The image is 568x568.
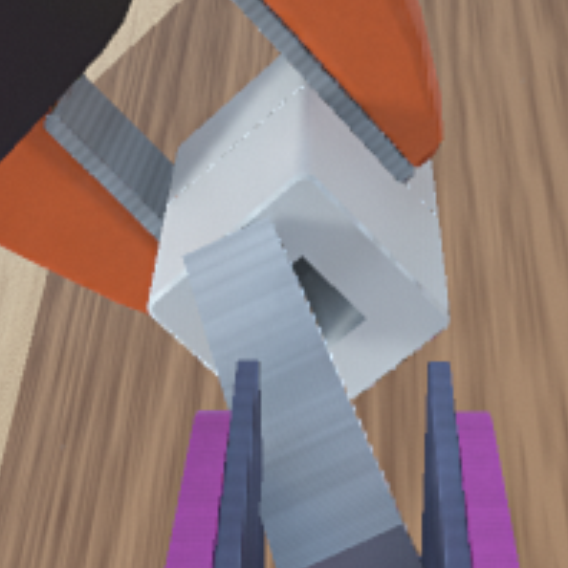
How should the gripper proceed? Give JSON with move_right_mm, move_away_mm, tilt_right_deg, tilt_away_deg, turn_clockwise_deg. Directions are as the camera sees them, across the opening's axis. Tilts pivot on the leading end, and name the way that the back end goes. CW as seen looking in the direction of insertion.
{"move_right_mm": 5.0, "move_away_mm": 4.2, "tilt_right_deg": -11, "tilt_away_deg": 5, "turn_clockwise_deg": -21}
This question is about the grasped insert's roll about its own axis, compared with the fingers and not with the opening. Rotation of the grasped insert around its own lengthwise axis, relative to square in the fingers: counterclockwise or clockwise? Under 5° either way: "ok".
Counterclockwise
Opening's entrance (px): (299, 316)
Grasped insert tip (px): (244, 275)
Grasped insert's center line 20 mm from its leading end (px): (283, 381)
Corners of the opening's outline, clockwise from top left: (232, 313), (302, 255), (367, 318), (297, 373)
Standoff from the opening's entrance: 1.1 mm
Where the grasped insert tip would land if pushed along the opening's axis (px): (245, 269)
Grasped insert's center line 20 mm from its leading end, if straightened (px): (233, 398)
